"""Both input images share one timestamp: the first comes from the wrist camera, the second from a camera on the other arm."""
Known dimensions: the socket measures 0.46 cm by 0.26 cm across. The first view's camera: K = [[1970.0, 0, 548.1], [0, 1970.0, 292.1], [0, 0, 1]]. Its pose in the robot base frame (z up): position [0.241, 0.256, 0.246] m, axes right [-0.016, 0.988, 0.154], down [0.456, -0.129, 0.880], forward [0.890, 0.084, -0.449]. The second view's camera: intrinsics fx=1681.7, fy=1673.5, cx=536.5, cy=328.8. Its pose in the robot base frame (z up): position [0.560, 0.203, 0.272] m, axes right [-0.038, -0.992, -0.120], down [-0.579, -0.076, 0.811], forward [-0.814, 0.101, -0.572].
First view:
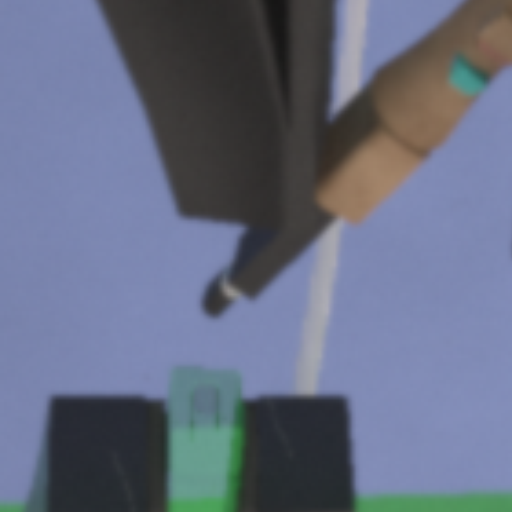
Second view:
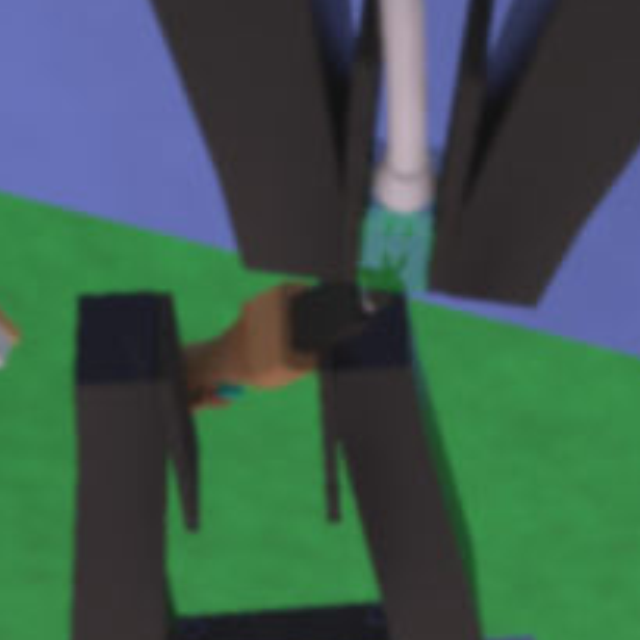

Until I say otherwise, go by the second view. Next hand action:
Tilt the grasped part's rear end 30.8 degrees to the right and 7.7 degrees further from the camera, pivoting on its tip. Turn it 10.8 degrees anticlockwise, as seen from its rear end. Then slide it straight in.
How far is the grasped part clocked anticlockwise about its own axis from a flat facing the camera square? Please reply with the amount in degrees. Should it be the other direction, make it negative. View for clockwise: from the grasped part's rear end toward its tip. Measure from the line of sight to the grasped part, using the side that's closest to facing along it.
26.5
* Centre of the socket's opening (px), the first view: [206, 397]
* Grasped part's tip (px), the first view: [212, 301]
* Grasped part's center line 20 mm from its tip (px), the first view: [339, 176]
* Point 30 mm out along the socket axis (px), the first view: [221, 152]
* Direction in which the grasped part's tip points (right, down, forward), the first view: [-0.65, 0.56, 0.52]
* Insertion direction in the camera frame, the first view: [-0.16, 0.75, 0.64]
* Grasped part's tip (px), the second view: [391, 282]
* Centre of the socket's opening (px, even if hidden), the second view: [395, 252]
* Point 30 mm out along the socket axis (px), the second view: [386, 317]
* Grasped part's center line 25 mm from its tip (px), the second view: [281, 334]
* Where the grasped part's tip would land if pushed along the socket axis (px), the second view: [395, 253]
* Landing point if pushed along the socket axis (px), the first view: [206, 397]
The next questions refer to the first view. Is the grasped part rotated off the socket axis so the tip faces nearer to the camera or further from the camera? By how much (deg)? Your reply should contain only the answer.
5.3 degrees further
